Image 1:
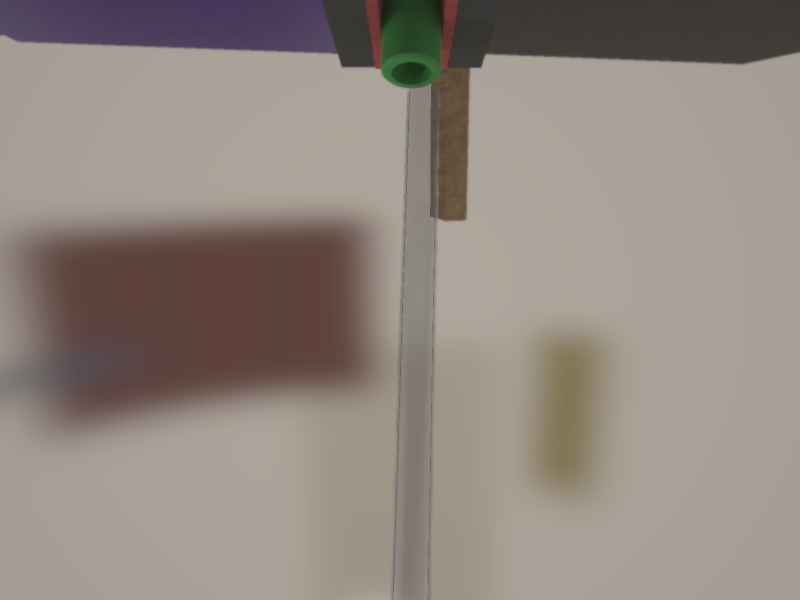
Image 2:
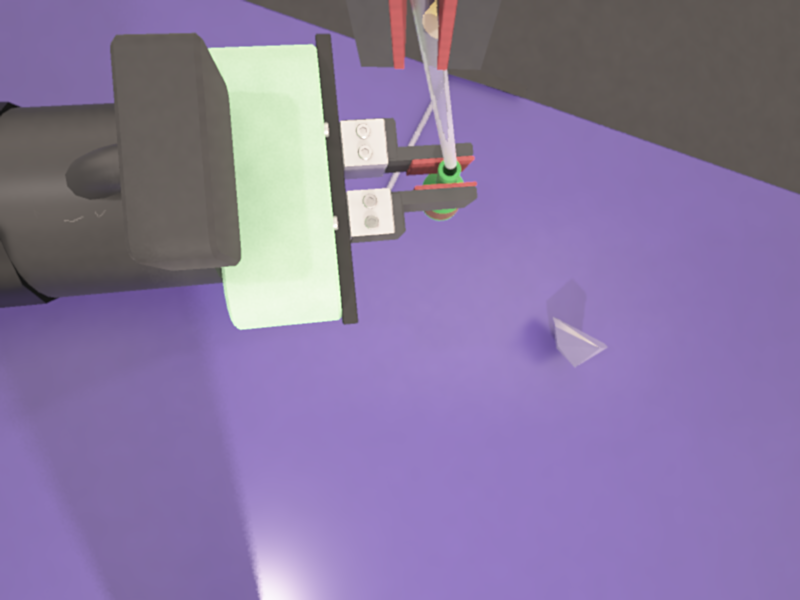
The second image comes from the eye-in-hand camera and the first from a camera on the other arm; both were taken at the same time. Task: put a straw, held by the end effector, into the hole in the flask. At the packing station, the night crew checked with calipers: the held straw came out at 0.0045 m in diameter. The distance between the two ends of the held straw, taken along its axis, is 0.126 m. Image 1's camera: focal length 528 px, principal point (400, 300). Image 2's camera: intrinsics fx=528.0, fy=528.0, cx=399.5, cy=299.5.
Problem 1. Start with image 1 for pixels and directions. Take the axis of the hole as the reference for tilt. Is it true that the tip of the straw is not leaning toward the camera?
Yes
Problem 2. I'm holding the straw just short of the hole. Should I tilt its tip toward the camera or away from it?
Toward the camera.
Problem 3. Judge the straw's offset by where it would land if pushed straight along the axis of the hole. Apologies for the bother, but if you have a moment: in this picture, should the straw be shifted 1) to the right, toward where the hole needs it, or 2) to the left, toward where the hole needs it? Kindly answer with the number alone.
2
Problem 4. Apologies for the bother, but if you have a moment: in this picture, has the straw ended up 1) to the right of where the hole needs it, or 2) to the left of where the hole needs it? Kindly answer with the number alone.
1
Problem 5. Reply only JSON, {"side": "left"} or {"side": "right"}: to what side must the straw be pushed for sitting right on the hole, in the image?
{"side": "left"}
